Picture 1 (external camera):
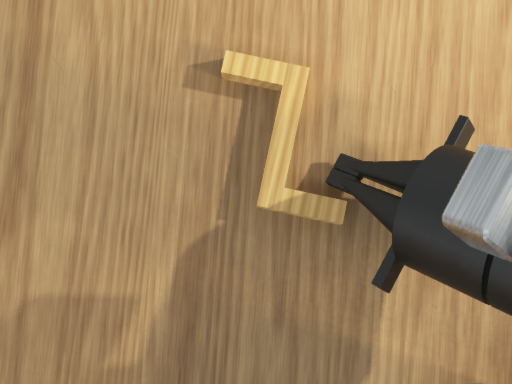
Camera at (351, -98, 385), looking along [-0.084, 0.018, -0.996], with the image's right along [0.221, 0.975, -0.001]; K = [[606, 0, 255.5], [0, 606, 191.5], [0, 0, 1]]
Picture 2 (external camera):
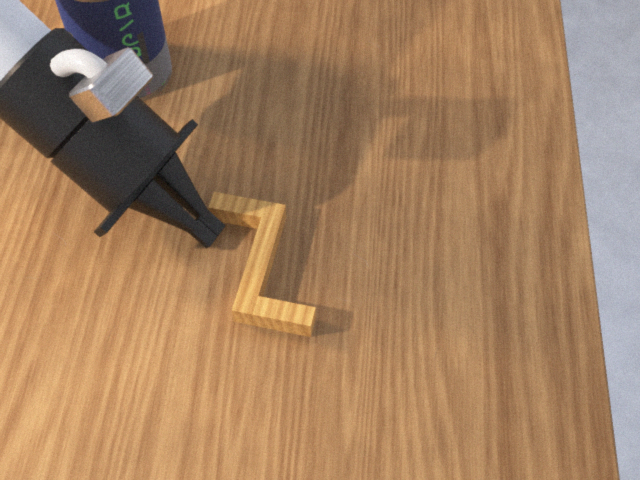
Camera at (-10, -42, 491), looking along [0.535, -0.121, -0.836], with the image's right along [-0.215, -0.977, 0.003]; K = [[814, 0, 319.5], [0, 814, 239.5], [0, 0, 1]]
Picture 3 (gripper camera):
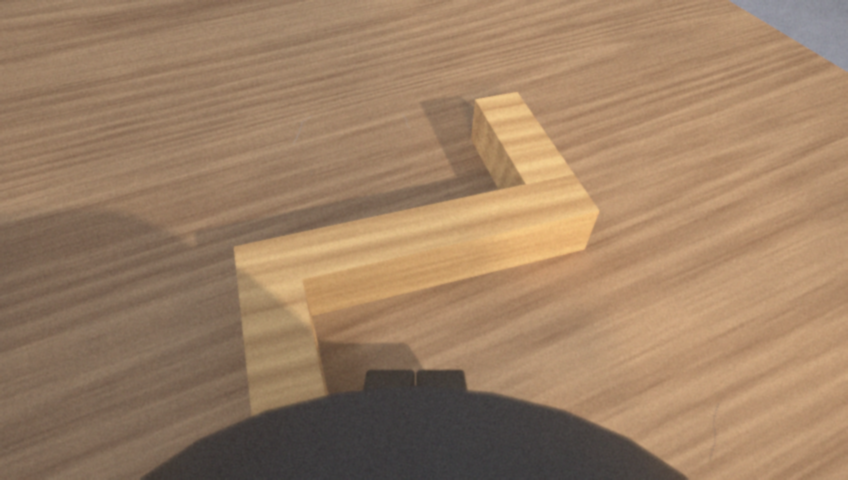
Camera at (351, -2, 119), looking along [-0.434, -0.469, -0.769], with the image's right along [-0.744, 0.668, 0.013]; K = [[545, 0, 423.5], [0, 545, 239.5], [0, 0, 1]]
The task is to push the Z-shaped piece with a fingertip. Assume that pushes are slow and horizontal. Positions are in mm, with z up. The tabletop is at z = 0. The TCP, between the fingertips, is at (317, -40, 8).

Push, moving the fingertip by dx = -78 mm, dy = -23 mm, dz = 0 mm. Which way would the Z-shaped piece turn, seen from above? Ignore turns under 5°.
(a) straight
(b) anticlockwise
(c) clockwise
b

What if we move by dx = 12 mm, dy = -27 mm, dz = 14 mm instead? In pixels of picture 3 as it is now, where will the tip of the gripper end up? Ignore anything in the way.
(287, 300)
